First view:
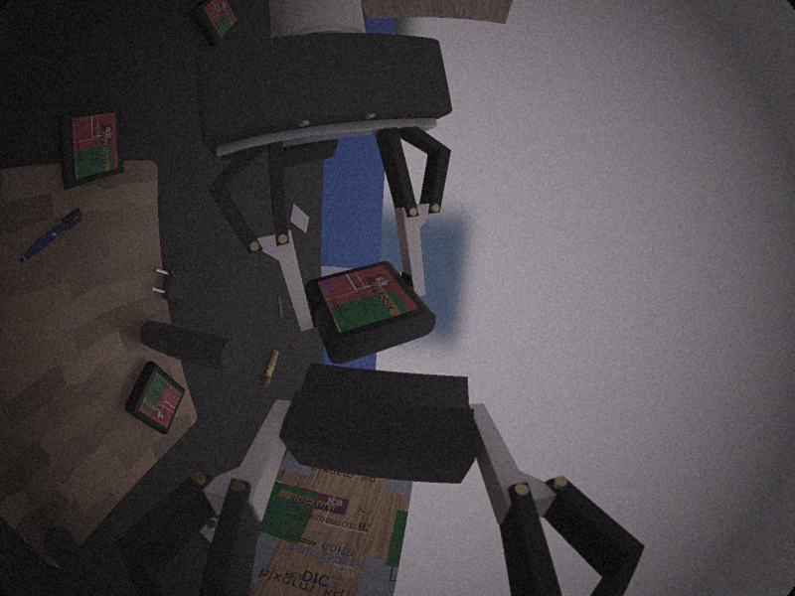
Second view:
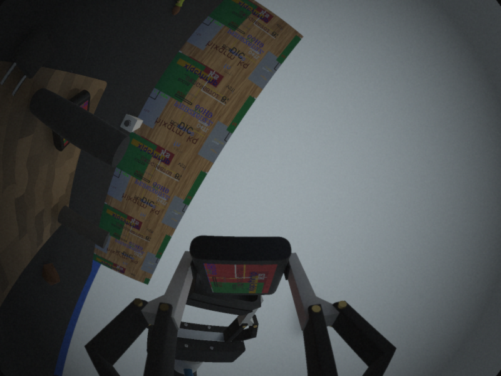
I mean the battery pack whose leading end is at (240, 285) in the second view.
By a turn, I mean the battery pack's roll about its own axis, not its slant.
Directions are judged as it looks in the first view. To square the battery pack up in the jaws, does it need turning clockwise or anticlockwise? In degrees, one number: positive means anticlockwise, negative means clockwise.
0

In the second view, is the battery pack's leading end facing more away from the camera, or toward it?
away
